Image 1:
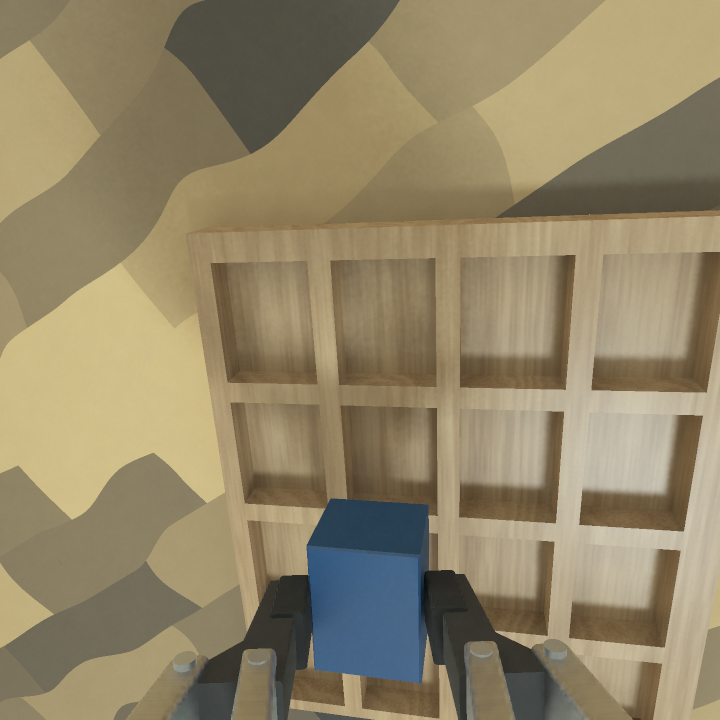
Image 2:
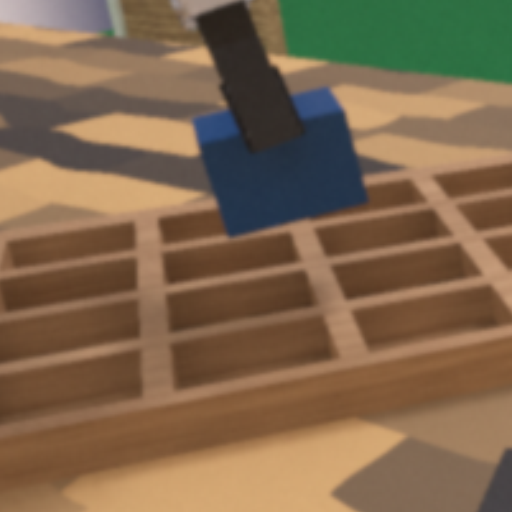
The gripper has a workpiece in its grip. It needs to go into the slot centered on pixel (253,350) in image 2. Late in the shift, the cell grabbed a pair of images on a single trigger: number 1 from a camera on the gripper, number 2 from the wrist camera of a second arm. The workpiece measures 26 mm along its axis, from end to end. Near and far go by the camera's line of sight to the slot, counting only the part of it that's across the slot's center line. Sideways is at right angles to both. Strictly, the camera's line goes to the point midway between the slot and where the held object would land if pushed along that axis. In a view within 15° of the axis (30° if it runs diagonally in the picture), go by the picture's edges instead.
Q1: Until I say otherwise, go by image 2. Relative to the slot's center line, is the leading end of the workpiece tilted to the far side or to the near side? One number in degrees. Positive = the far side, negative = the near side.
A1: 0.7

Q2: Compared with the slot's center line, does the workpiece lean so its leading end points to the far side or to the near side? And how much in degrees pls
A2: 0.7° to the far side

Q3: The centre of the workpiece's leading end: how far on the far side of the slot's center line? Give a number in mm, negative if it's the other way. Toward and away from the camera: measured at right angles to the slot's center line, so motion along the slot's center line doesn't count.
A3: 38.4

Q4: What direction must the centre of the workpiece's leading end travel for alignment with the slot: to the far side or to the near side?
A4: near side

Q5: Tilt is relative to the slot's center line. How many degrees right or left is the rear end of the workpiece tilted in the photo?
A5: 5.7° left.
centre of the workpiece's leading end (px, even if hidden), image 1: (380, 557)
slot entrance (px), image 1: (280, 456)
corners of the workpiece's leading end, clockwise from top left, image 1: (333, 499), (426, 505), (427, 615), (338, 605)
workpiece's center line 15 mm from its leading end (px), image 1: (372, 588)
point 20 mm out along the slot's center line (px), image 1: (259, 488)
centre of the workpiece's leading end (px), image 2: (293, 205)
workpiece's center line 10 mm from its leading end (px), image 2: (283, 171)
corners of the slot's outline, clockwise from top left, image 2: (169, 343), (323, 314), (340, 358), (174, 391)
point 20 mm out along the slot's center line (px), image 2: (237, 277)
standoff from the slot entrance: 24.4 mm
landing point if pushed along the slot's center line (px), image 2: (308, 287)
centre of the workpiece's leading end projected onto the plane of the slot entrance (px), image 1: (391, 510)
